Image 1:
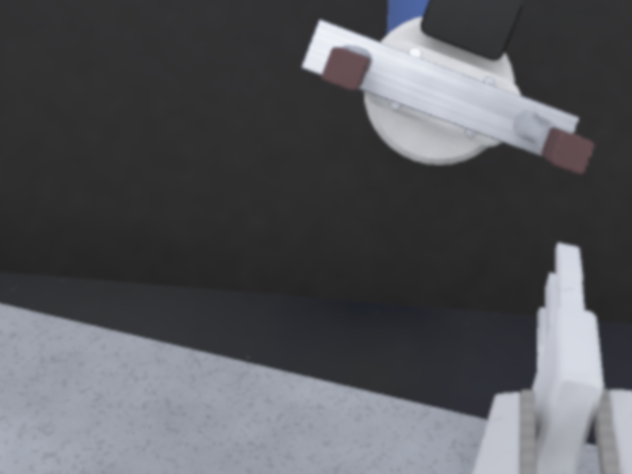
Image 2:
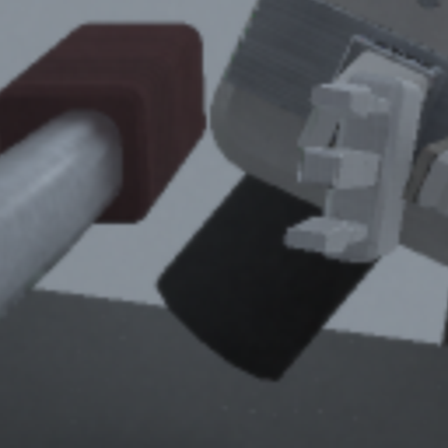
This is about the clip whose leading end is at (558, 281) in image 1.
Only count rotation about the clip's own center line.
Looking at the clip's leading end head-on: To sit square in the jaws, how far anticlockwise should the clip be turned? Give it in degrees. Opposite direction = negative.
-15

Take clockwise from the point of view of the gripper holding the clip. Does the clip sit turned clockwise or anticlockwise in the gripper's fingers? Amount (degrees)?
15 degrees clockwise

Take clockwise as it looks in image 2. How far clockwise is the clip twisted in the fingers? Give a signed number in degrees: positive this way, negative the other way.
-15

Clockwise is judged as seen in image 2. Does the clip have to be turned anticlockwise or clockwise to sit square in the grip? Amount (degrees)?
15 degrees clockwise
